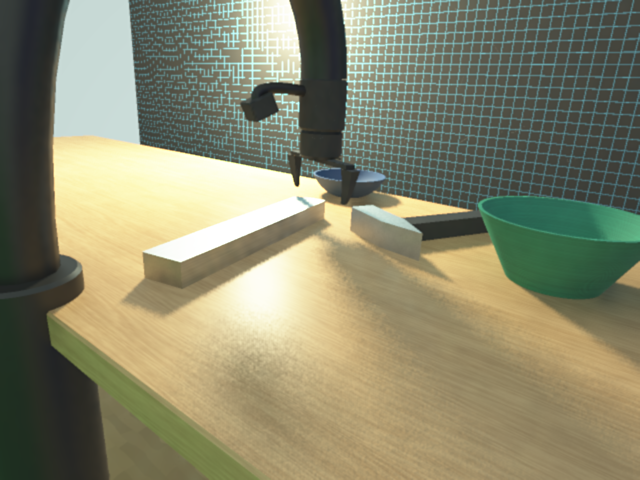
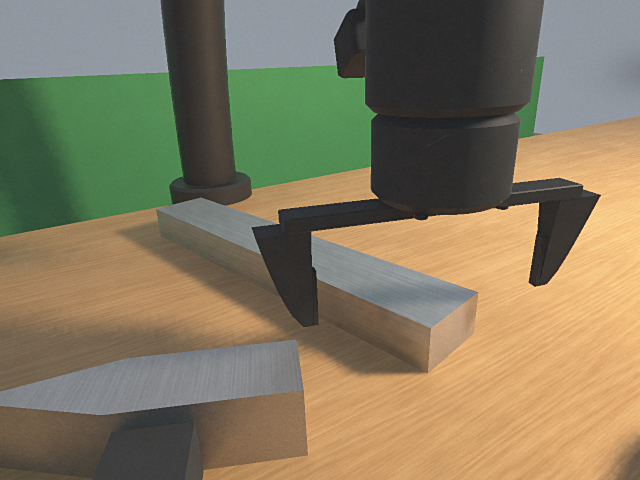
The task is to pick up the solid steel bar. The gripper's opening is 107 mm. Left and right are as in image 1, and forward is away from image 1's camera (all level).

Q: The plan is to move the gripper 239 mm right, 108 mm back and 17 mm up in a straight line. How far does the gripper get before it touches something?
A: About 158 mm
